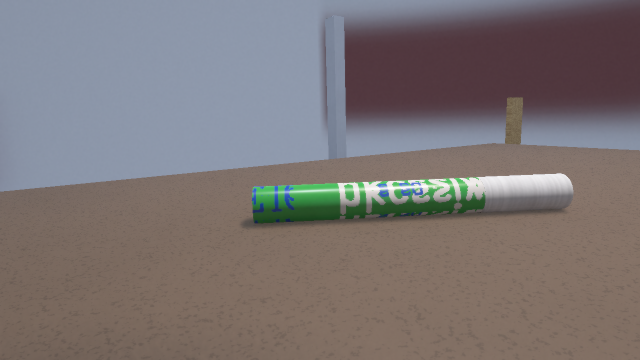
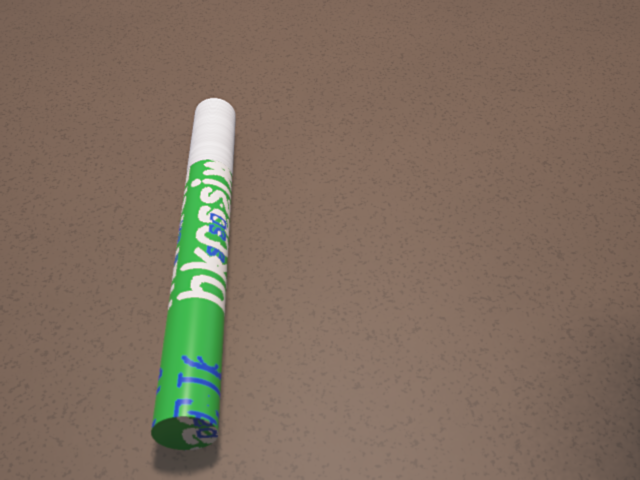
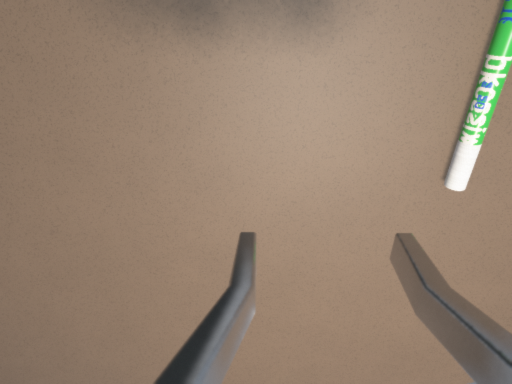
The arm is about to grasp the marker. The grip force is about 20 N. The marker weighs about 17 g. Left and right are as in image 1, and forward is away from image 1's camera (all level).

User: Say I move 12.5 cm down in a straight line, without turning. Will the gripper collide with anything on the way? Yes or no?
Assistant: No
